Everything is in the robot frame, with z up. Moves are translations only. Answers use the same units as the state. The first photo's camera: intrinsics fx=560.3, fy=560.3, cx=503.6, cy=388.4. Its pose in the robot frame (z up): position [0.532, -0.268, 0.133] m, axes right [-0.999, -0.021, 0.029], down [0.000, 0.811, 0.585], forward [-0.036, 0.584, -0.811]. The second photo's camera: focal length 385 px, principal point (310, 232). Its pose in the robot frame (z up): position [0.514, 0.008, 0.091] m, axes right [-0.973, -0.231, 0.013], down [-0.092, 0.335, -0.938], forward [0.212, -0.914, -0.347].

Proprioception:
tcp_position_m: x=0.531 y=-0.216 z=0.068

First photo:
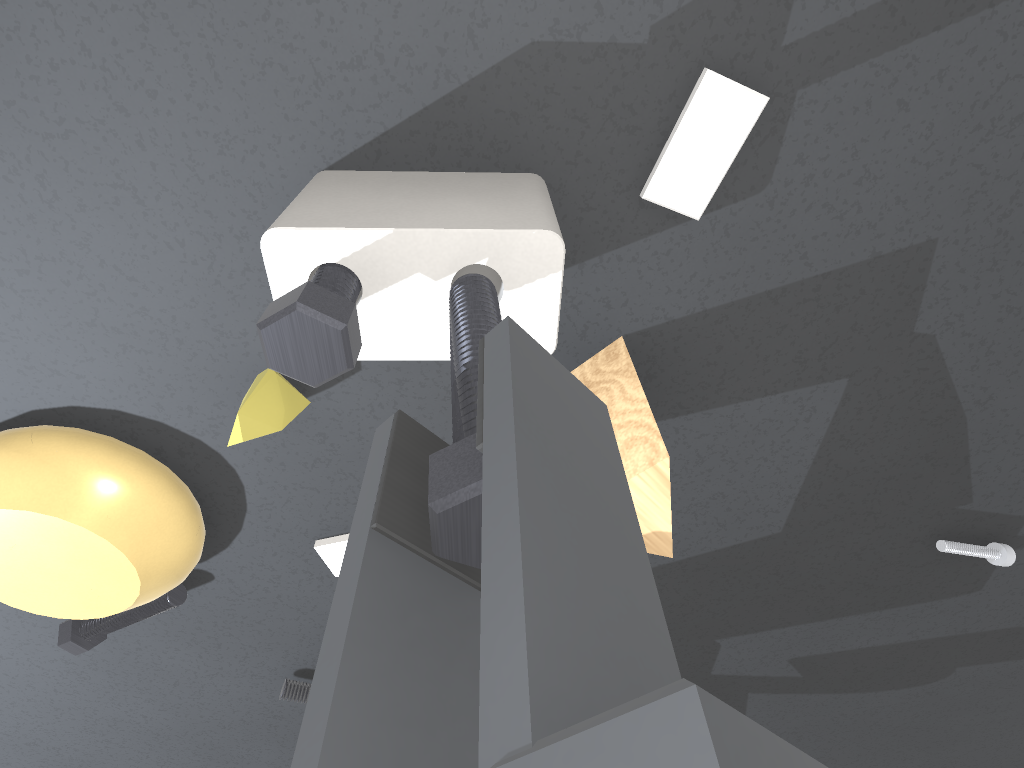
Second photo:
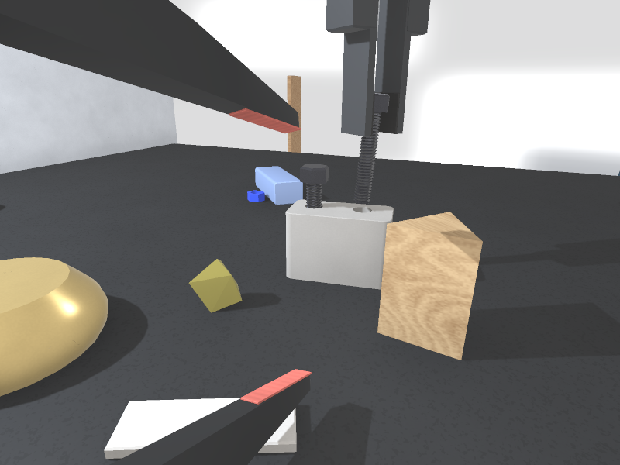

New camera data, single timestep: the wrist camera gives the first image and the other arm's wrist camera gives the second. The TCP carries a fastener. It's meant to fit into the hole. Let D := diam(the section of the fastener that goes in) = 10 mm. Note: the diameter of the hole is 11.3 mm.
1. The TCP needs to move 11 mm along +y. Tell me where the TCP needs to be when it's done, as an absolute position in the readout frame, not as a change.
x=0.531 y=-0.205 z=0.068
